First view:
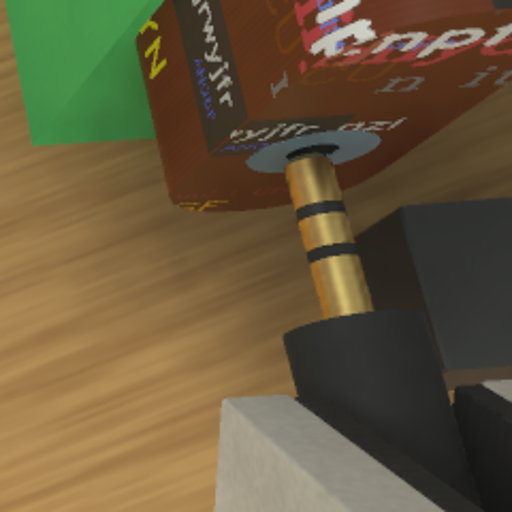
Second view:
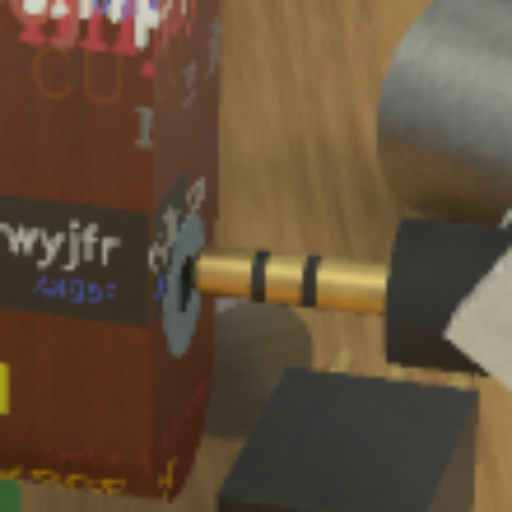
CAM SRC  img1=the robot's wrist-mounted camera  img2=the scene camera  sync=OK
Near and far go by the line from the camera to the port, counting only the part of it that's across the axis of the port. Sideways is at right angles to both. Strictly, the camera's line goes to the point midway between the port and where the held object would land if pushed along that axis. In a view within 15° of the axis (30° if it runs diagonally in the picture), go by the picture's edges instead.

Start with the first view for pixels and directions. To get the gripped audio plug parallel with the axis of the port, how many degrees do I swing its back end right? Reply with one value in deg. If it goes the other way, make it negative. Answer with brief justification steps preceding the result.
Leading end at [305, 158]
20 mm back along its center line: [373, 403]
If it were straight, that would be at [367, 403]
The difference has a component of 5.8 px right
At about 14.86 px/mm, that's 5.8 / 14.86 = 0.4 mm
Its back end leans asin(0.4 / 20) = 1° that way, so its leading end points left
Answer: -1
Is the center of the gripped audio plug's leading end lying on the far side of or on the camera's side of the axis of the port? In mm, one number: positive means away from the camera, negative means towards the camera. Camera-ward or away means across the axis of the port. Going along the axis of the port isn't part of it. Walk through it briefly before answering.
The first view: leading end at [305, 158], port at [312, 151]
The second view: leading end at [195, 268], port at [185, 284]
Let g be the gap along the axis, d the offset away from the first view's camera, and s the offset to the right in the first view
s ≈ -0.6 mm
In the first view it looks 0.4 mm out along the axis: 0.96 g + 0.28 d = 0.4
In the second view it looks -1.2 mm across the axis (down is positive): 0.63 d - 0.78 s = -1.2
Solving: g = 1.2 mm, d = -2.6 mm
Answer: -2.6
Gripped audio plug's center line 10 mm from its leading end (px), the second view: [340, 284]
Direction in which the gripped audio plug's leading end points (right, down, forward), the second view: [-0.98, -0.13, 0.16]
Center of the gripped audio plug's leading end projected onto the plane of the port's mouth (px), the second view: [178, 266]
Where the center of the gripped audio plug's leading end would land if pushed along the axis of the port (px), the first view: [302, 144]
